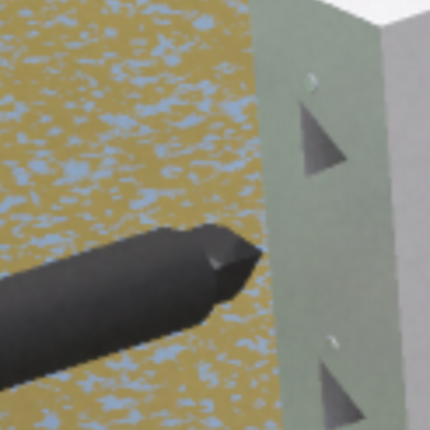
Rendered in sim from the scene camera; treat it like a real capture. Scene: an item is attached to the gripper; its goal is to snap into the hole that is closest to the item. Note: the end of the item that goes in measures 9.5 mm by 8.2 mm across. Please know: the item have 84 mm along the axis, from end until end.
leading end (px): (244, 255)
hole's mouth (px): (317, 145)
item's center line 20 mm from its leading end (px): (104, 301)
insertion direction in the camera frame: [0.73, -0.34, 0.60]
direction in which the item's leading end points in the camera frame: [0.73, -0.32, 0.61]
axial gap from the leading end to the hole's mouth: 10.4 mm
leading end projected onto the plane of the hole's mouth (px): (316, 230)
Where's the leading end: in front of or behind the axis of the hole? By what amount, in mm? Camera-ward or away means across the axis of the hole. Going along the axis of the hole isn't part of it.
6.6 mm behind
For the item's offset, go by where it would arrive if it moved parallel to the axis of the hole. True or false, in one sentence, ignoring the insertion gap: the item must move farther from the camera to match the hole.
False, it must not move farther from the camera.
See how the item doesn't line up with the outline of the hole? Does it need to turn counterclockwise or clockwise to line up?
clockwise
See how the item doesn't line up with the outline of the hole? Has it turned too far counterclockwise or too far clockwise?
counterclockwise
